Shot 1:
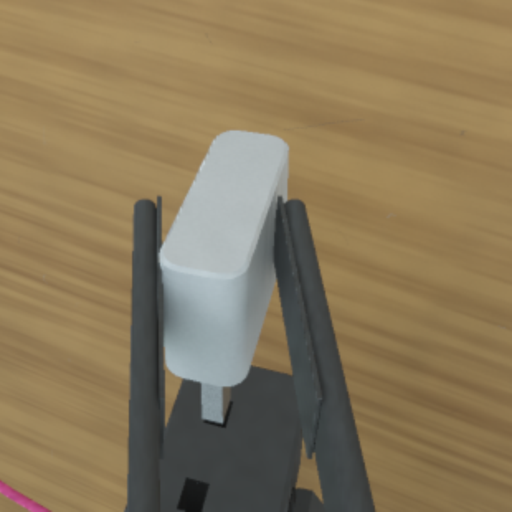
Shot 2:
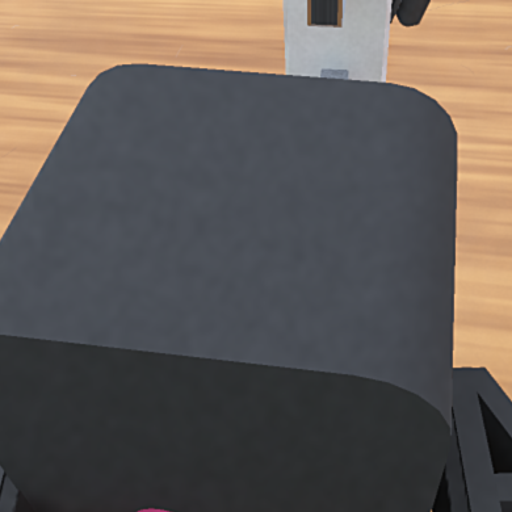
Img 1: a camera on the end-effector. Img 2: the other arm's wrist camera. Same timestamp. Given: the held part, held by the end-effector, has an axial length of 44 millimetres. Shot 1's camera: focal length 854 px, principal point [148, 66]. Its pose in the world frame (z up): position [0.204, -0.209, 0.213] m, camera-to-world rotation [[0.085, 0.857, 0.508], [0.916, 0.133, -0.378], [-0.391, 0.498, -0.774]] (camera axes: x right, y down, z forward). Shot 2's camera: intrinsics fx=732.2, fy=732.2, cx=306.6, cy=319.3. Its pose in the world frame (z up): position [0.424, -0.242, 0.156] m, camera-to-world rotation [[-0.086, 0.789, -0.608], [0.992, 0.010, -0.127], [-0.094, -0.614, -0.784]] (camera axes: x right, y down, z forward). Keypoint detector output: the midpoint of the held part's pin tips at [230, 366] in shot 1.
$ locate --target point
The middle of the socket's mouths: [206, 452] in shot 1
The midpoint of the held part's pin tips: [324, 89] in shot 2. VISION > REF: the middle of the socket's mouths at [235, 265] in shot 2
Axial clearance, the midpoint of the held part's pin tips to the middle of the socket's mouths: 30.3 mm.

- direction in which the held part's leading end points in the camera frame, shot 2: [-0.11, 0.76, -0.64]
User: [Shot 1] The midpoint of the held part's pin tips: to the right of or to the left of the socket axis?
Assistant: right
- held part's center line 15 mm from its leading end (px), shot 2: [334, 27]
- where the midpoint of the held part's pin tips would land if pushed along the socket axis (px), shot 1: [227, 459]
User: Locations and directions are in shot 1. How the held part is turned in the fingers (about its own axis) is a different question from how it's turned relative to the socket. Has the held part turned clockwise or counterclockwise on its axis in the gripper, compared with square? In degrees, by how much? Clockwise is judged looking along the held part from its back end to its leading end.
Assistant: clockwise, 19°
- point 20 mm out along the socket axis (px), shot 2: [270, 139]
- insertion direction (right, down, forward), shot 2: [-0.14, 0.77, -0.62]
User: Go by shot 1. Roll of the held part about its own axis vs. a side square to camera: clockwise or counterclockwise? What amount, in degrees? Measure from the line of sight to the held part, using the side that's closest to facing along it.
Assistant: clockwise, 15°
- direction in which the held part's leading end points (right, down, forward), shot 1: [0.05, 0.88, 0.48]
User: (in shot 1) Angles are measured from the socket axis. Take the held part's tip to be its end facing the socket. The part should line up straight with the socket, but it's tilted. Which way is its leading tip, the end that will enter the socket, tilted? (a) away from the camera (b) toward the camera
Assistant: b
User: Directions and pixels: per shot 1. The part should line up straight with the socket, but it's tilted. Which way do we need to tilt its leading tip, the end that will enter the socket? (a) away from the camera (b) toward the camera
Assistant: a
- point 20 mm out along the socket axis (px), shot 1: [207, 392]
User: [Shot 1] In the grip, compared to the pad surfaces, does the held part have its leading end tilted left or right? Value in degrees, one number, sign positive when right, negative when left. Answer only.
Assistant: +3
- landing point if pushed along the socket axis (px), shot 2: [284, 268]
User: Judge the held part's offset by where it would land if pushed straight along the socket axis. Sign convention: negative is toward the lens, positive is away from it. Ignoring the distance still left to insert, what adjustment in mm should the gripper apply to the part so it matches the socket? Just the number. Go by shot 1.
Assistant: 1.4
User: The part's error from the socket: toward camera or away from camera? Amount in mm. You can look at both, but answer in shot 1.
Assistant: Toward camera, 1.4 mm.
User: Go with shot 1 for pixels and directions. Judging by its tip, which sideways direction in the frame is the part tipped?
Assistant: Right
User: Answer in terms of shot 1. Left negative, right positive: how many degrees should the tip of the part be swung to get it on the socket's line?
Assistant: -2°
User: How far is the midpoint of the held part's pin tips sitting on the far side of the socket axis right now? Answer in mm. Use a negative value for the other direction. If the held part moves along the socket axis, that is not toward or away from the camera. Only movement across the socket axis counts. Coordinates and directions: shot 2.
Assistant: -1.4
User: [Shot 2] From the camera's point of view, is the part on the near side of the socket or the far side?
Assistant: The near side.
